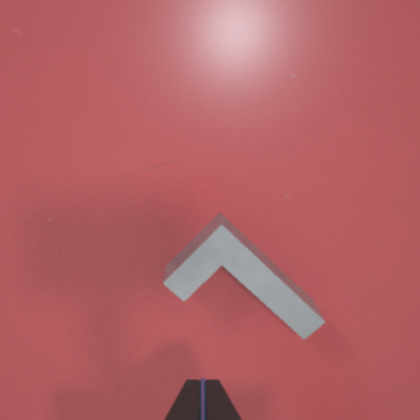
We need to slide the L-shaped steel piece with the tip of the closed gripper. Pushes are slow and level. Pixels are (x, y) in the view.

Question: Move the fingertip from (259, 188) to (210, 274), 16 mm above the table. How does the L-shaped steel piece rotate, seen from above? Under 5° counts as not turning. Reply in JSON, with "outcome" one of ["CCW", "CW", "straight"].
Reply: {"outcome": "CCW"}
